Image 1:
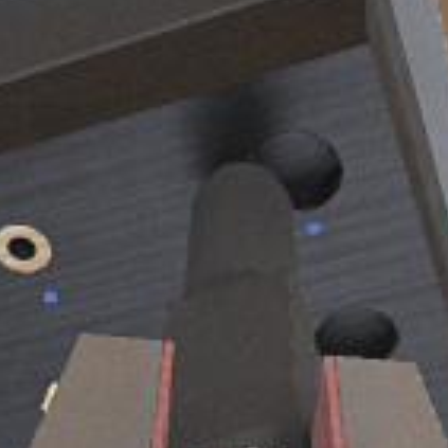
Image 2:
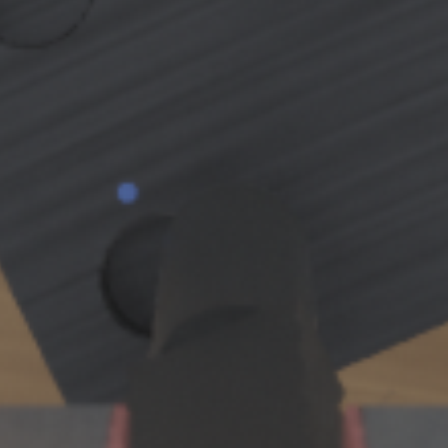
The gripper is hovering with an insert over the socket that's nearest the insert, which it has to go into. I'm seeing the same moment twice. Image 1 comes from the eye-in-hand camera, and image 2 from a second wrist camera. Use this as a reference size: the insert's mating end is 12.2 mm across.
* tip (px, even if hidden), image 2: (235, 236)
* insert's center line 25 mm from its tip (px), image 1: (241, 277)
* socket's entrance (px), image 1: (293, 173)
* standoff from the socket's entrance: 1.5 mm
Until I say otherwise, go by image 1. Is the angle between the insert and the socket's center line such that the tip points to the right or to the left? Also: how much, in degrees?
1.2° left
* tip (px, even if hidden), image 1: (242, 201)
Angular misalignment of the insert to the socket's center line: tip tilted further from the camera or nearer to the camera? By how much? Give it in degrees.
13.8° further
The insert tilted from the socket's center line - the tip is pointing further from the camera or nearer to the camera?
further
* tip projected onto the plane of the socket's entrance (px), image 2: (235, 235)
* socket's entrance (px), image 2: (167, 278)
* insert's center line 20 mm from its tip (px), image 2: (235, 308)
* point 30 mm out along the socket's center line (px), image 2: (154, 317)
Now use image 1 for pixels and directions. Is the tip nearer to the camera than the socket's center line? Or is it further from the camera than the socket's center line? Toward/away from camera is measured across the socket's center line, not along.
further
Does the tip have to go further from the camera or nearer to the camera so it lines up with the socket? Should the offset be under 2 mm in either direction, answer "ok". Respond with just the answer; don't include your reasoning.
nearer
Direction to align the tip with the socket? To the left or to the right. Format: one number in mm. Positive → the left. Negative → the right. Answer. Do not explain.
-7.3
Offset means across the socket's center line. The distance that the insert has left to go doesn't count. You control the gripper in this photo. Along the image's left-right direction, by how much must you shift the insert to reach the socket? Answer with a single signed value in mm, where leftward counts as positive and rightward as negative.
-7.3 mm
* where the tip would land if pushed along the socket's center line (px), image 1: (242, 195)
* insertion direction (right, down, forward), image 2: [0.00, -0.28, 0.96]
